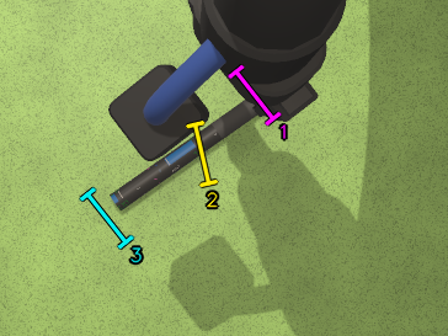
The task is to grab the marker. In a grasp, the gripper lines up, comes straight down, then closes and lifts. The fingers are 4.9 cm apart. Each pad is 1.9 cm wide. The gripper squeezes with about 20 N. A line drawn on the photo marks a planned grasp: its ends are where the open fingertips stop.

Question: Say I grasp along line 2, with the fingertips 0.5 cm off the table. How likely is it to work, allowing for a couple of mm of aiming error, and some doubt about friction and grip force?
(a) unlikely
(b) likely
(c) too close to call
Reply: b
